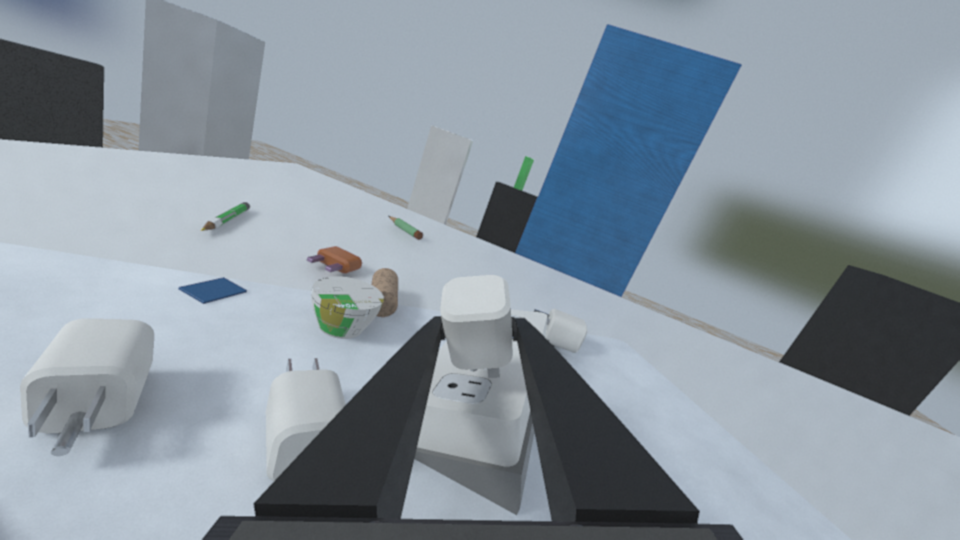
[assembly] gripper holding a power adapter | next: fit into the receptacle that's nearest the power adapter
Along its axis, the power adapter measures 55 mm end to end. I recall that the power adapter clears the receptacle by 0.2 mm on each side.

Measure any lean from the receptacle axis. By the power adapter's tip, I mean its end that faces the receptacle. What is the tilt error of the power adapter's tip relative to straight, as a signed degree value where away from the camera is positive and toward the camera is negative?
+24.3°
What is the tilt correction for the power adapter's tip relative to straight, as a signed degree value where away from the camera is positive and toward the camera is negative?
-24.3°
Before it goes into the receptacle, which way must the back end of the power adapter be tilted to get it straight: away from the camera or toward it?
The back end must be tilted 24.3° away from the camera.
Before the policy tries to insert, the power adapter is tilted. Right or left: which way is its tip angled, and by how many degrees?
Right, 6.1 degrees
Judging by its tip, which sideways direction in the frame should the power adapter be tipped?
Left
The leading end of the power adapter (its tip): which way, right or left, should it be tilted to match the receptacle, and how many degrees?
Left, 6.1°
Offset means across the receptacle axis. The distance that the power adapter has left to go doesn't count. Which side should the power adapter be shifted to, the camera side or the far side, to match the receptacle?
The camera side, 4.2 mm.
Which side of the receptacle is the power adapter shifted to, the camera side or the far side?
The far side, 4.2 mm.
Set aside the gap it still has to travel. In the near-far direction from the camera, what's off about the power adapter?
It's too far from the camera.
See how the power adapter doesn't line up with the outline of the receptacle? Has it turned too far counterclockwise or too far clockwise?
counterclockwise
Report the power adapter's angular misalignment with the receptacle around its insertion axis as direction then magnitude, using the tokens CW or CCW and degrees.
CCW 15.2
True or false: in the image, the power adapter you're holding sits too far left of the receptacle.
False
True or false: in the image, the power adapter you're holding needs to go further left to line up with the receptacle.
True
